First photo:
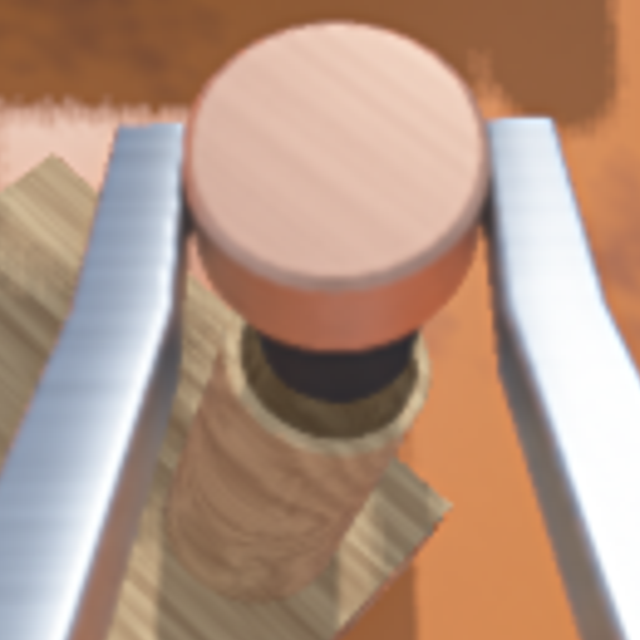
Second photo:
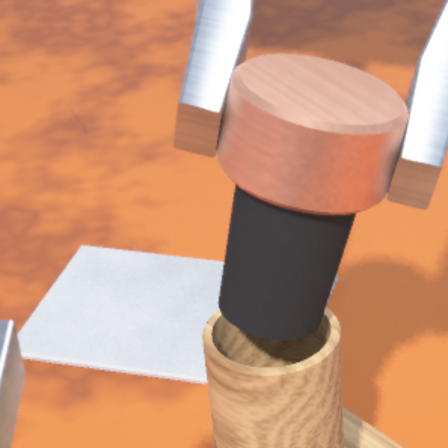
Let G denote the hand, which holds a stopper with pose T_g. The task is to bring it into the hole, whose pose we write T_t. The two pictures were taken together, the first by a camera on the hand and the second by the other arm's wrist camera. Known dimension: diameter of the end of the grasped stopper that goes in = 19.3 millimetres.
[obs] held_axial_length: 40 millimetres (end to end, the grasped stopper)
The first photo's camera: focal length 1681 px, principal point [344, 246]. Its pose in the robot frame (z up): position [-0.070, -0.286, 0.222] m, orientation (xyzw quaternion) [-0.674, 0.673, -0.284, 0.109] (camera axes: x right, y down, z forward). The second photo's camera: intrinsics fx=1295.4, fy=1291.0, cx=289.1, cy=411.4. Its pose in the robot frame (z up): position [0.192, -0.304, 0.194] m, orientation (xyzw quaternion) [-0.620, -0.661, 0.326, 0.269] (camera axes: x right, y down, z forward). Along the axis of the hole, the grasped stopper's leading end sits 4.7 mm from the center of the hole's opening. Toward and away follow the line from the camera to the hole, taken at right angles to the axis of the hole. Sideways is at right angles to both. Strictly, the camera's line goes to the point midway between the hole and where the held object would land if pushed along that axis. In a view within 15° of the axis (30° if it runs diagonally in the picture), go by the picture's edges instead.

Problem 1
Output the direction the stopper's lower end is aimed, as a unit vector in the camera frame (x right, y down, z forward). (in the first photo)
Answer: [0.00, 0.44, 0.90]

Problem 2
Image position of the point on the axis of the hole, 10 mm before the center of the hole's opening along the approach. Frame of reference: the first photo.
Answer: [351, 311]

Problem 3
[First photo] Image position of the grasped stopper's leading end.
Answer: [338, 328]

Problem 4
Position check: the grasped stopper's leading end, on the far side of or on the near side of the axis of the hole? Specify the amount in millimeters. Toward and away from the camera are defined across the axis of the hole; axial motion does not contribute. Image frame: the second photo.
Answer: near side, 1 mm

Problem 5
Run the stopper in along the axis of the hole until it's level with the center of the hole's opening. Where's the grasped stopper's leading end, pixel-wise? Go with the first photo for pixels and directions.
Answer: [328, 349]

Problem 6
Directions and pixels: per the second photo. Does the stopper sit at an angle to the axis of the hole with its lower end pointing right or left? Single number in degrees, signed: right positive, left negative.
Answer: -15

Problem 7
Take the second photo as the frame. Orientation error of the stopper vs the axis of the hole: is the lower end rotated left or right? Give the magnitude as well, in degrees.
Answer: left, 15°

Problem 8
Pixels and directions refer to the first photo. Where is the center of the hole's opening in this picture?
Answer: [329, 356]

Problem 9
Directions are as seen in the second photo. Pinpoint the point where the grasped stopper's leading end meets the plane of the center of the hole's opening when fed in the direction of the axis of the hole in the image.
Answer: [271, 334]

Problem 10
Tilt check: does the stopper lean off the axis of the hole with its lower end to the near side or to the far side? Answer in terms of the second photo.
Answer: near side

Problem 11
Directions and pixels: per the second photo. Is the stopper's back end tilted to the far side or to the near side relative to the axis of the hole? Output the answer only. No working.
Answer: far side

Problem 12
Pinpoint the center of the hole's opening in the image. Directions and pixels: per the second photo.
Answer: [271, 330]

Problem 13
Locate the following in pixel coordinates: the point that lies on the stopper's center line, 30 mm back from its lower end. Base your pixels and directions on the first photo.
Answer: [336, 198]

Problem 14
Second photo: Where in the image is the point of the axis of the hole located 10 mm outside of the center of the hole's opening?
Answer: [267, 281]

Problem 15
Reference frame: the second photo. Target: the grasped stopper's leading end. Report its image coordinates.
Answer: [269, 311]

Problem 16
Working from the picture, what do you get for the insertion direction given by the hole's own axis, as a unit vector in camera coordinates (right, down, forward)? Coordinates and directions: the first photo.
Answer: [-0.24, 0.53, 0.81]

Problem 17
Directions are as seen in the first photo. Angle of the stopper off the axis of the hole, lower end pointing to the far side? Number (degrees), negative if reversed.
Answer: 12
